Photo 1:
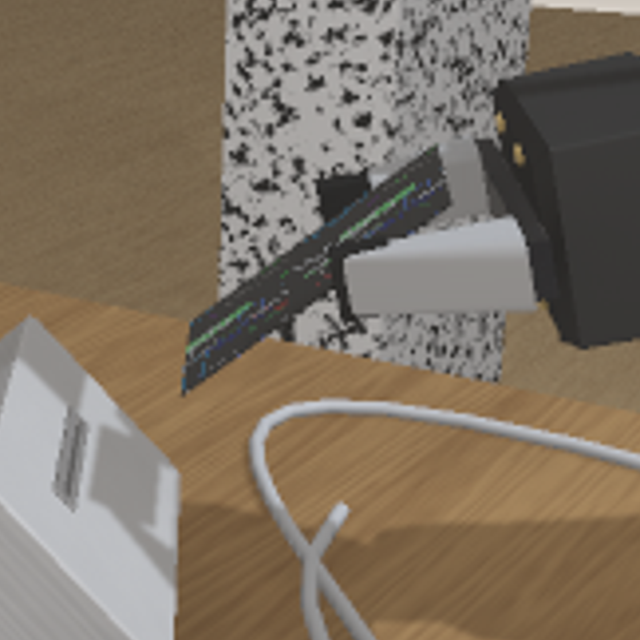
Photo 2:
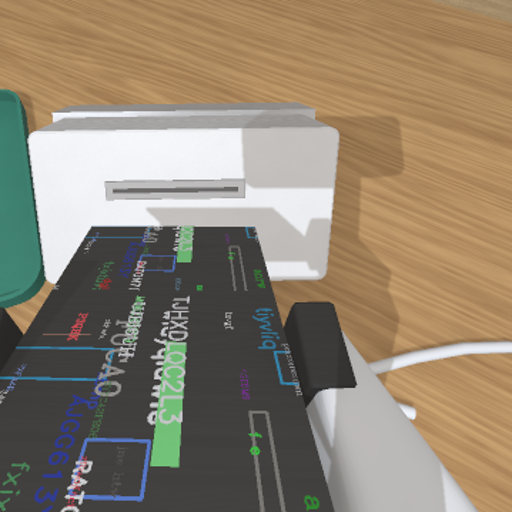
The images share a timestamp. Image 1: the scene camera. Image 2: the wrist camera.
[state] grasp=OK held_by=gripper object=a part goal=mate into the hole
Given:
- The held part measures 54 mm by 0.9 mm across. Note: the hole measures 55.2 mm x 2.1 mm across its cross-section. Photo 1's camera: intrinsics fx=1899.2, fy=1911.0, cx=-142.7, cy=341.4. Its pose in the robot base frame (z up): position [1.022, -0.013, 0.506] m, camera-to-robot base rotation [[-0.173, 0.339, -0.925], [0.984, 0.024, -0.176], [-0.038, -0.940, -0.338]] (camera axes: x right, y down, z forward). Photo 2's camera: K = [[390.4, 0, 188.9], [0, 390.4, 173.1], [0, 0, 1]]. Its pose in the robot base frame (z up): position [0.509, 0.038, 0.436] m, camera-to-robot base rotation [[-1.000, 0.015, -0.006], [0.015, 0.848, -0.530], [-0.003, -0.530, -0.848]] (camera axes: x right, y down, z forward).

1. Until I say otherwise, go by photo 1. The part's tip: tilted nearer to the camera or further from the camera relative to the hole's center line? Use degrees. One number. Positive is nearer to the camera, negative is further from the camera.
-2

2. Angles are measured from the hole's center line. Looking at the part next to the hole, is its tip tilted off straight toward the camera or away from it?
Its tip is tilted off away from the camera.

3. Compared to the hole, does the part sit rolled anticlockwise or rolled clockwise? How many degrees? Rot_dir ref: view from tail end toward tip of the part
0°

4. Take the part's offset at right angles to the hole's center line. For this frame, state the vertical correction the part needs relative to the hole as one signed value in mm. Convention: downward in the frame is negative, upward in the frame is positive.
-1.7 mm

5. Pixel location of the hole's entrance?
(73, 455)

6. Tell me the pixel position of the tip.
(186, 357)

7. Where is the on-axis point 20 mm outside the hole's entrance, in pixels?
(126, 413)

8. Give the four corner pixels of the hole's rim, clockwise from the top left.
(77, 416), (82, 421), (69, 497), (64, 491)

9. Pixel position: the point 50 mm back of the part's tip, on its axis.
(332, 252)

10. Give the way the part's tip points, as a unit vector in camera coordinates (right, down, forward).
[-0.72, 0.57, 0.39]

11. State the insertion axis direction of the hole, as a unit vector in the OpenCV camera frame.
[-0.71, 0.61, 0.36]

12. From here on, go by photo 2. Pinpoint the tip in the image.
(172, 227)

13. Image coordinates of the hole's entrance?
(175, 190)

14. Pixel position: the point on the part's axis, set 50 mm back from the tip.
(154, 333)

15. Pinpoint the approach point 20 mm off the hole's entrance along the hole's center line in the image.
(174, 206)

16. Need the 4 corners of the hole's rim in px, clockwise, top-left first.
(113, 188), (237, 186), (237, 191), (113, 193)

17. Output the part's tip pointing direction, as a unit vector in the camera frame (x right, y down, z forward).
[0.04, -0.31, 0.95]

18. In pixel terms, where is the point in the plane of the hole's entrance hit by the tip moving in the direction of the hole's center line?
(176, 186)

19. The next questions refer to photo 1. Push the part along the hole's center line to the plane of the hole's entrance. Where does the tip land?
(69, 450)

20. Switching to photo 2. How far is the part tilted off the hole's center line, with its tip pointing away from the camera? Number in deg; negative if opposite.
-2
